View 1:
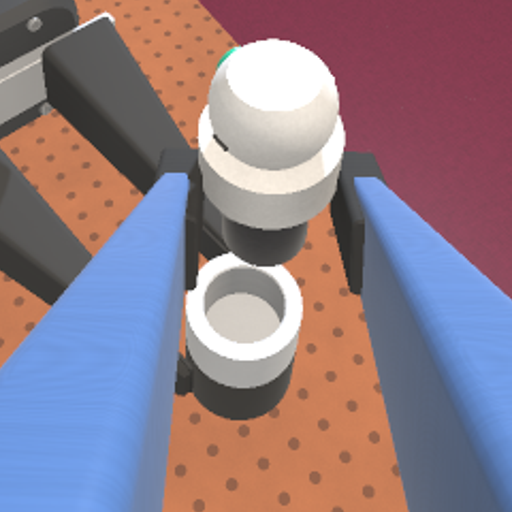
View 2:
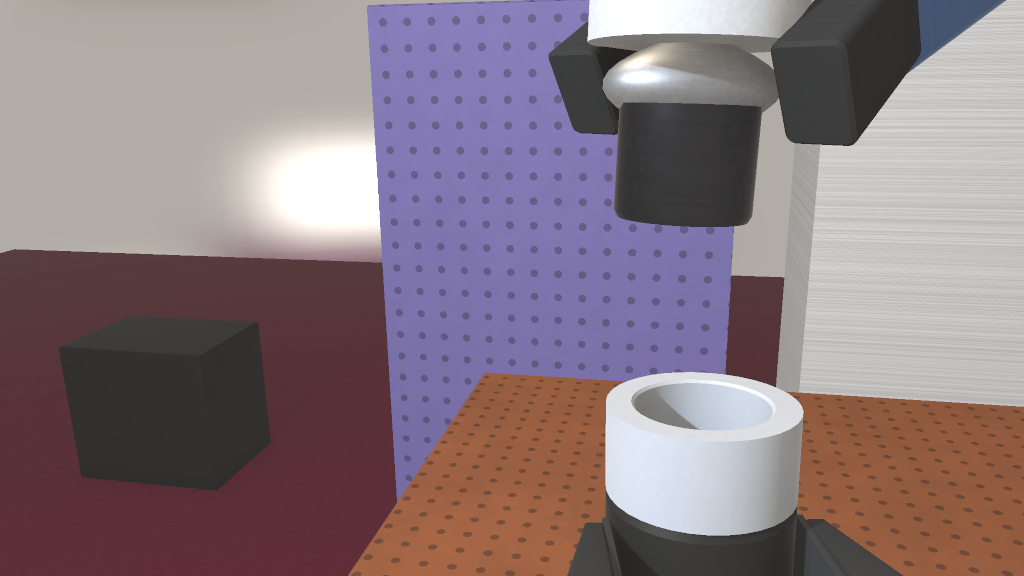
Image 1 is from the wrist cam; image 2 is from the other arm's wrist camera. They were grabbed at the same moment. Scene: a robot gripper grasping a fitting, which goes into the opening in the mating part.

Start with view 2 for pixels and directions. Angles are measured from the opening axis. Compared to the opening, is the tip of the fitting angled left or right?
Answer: Left.

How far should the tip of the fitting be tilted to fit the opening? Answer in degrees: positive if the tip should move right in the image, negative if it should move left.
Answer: +3°

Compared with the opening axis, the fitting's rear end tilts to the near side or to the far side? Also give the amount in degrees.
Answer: Far side, 1 deg

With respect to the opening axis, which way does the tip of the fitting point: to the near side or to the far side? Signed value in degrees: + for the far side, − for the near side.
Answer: -1

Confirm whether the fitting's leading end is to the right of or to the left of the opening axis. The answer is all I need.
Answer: Left
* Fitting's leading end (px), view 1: [264, 229]
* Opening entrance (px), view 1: [244, 303]
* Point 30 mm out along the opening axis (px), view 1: [251, 230]
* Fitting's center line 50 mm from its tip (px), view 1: [274, 81]
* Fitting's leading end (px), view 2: [681, 218]
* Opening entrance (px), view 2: [702, 402]
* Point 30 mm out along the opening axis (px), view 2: [709, 200]
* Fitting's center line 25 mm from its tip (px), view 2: [695, 33]
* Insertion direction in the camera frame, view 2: [0.02, 0.97, 0.23]
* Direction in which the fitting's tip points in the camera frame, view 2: [-0.03, 0.98, 0.21]
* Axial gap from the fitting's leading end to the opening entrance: 27.4 mm
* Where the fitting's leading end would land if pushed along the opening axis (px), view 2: [676, 401]
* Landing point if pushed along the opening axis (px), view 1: [257, 295]

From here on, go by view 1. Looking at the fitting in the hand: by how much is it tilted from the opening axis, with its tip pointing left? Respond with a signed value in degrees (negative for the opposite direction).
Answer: -1

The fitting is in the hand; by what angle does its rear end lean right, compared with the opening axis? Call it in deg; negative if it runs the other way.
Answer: -1
